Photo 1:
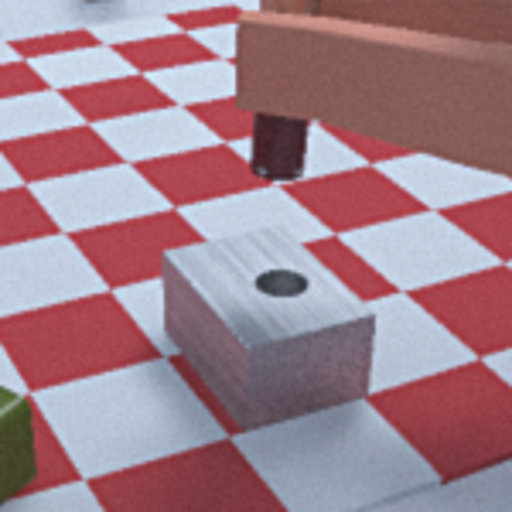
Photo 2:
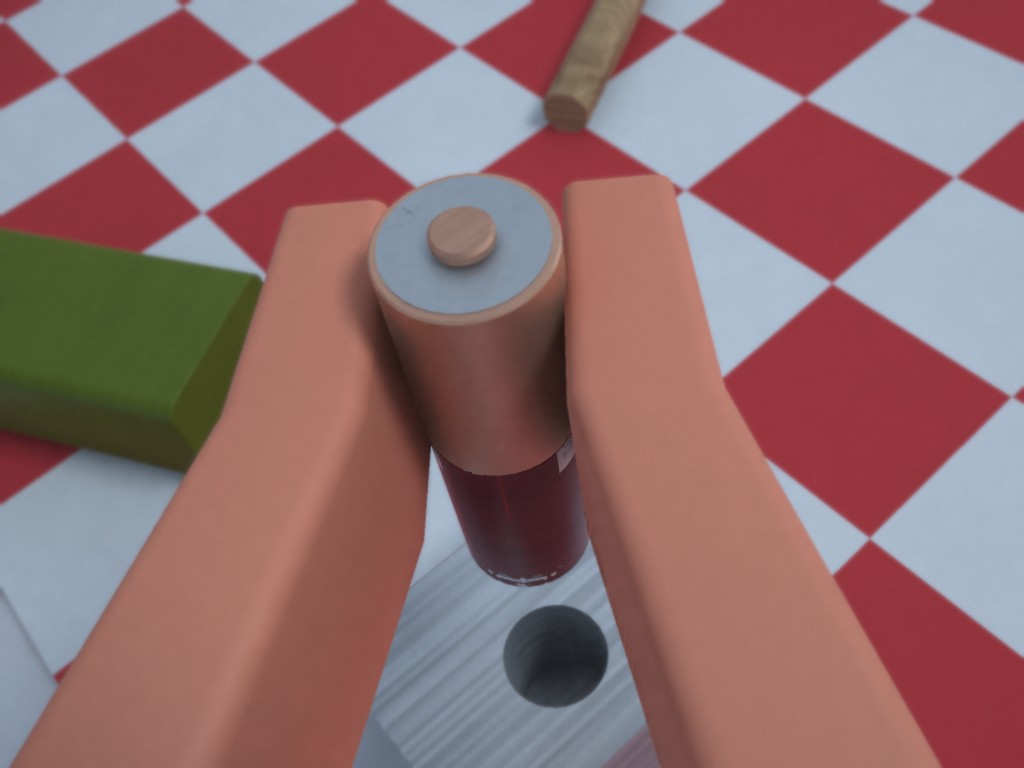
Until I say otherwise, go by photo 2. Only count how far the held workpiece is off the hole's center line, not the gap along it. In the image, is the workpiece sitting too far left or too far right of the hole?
Right
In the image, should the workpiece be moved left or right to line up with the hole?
Left
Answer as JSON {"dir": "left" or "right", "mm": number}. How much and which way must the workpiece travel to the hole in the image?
{"dir": "left", "mm": 0.8}
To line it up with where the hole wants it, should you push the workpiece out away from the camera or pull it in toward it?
Pull in
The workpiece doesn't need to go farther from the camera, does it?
No, it doesn't.
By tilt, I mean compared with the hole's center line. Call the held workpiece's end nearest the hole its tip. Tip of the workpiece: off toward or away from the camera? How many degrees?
Away, 3°
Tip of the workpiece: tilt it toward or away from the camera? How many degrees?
Toward, 3°
